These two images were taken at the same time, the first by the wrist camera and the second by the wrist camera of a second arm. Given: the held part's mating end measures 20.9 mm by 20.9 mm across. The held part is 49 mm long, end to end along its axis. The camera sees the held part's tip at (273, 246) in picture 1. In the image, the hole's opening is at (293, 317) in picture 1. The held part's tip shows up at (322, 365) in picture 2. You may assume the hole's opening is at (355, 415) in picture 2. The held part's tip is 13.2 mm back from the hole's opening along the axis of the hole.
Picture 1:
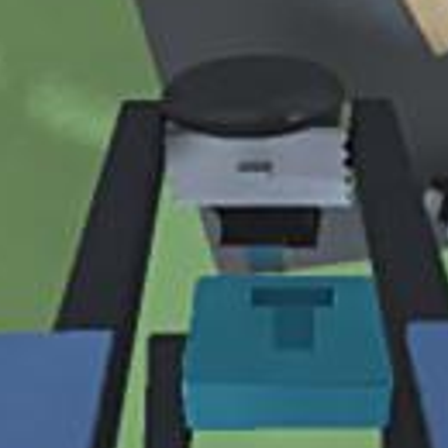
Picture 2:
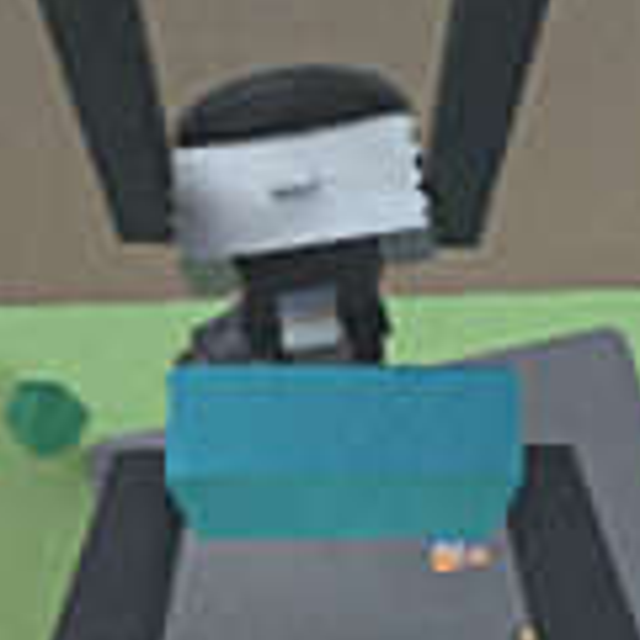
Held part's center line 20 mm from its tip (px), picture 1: (264, 183)
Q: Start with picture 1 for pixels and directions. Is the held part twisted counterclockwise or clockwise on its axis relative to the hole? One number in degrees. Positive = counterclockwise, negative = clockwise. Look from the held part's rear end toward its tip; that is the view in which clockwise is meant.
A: -8
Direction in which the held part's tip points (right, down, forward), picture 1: [0.08, 0.82, 0.57]
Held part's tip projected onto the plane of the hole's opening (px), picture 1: (273, 285)
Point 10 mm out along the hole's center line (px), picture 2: (353, 355)
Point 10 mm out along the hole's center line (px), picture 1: (294, 288)
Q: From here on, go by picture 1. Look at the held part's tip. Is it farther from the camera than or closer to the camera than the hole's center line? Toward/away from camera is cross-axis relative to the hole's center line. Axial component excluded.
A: Farther
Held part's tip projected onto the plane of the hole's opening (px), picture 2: (323, 439)
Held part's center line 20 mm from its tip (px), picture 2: (308, 256)
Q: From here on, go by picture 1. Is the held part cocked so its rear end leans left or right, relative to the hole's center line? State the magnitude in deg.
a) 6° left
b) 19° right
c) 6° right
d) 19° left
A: a
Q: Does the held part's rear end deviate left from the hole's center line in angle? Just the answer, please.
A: Yes
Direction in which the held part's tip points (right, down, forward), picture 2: [0.13, 0.98, -0.17]
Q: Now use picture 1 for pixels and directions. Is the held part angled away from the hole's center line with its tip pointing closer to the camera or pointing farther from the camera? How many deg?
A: 1° farther
